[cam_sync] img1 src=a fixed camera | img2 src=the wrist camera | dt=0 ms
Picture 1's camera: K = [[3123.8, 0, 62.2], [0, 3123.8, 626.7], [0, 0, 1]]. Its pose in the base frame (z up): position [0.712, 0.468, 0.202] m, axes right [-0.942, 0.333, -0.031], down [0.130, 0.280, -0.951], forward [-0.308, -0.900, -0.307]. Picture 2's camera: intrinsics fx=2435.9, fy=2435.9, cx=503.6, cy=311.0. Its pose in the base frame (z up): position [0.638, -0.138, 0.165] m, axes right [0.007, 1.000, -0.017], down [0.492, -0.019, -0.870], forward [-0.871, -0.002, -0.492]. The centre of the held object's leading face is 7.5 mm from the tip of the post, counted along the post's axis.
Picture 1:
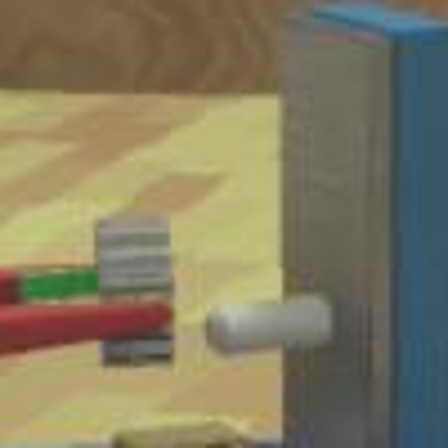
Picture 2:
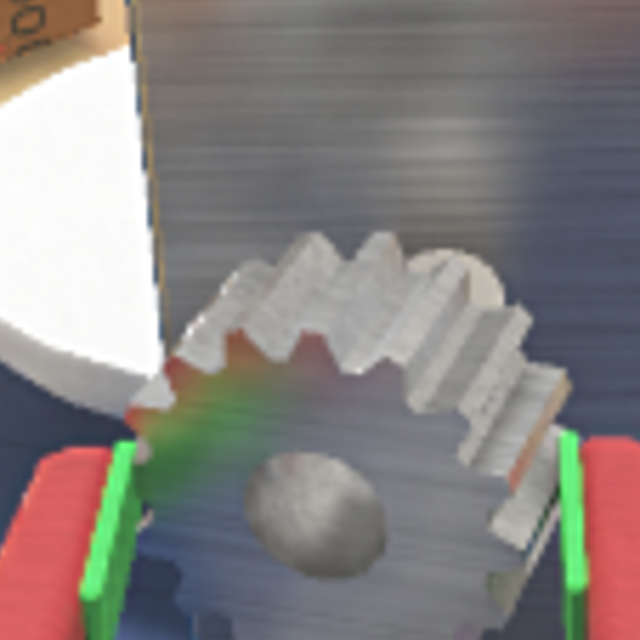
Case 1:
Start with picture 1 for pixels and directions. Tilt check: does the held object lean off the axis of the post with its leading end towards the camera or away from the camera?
Towards
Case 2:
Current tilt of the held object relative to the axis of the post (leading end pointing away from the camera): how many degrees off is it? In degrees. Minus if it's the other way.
-17
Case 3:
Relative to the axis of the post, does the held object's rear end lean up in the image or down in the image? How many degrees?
Up, 3°
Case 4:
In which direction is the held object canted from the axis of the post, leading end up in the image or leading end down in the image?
Down
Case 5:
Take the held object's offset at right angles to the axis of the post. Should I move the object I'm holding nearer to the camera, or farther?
I should move it nearer.
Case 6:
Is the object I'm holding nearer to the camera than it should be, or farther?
It's farther than it should be.
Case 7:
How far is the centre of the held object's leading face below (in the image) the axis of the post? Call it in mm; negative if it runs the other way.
-9.8
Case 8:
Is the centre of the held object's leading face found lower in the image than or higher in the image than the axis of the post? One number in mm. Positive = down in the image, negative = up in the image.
-9.8
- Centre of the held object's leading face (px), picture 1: x=169, y=290
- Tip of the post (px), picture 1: x=209, y=331
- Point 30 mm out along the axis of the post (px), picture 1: x=78, y=346
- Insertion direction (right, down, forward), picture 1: [0.94, -0.13, 0.31]
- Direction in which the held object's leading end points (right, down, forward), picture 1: [1.00, -0.05, 0.02]
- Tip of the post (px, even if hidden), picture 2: x=440, y=454
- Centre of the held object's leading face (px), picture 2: x=383, y=410
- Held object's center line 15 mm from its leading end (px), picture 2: x=316, y=515
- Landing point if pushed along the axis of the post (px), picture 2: x=387, y=361
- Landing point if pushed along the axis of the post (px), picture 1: x=202, y=286
